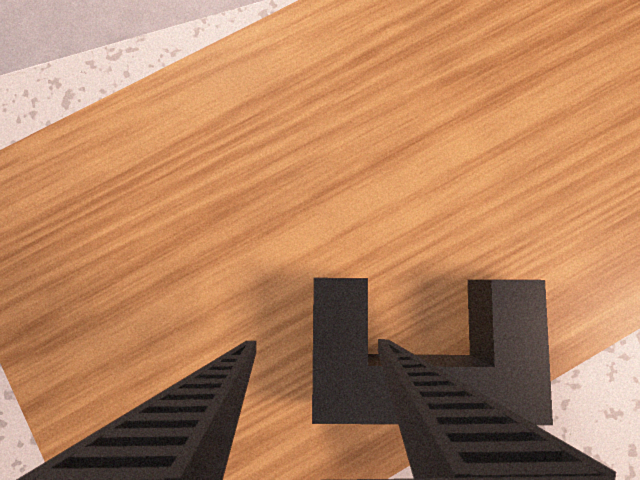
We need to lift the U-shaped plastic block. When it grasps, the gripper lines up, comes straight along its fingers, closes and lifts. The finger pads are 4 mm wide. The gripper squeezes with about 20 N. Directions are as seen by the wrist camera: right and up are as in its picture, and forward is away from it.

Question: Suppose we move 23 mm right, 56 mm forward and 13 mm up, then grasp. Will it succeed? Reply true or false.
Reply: false
